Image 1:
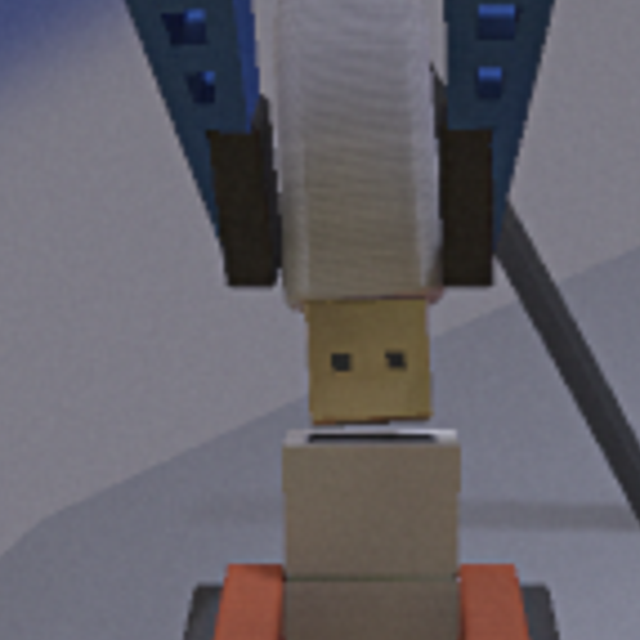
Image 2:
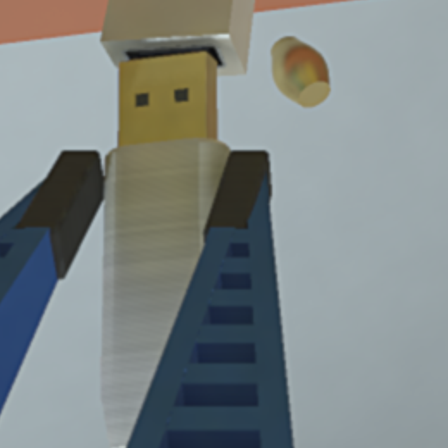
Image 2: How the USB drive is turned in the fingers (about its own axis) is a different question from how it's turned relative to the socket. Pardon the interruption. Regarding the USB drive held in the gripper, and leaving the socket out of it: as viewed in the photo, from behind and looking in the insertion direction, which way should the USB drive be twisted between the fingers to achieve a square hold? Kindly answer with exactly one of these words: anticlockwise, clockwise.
clockwise
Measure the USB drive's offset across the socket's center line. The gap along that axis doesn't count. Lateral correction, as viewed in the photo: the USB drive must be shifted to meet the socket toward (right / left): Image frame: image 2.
Right
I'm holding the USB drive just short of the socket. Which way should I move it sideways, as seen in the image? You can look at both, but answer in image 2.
Right.
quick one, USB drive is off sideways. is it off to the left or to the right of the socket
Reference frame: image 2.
to the left
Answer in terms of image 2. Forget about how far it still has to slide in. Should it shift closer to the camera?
No
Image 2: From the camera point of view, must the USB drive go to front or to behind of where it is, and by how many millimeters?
To behind, 2.1 mm
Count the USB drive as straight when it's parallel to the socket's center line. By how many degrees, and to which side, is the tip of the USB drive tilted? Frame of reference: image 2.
8° to the left
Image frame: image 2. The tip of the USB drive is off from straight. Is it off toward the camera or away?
toward
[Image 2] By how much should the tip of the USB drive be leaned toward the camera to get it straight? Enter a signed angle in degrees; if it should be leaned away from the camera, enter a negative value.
-13°
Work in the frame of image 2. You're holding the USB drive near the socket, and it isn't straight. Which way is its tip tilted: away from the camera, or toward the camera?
toward
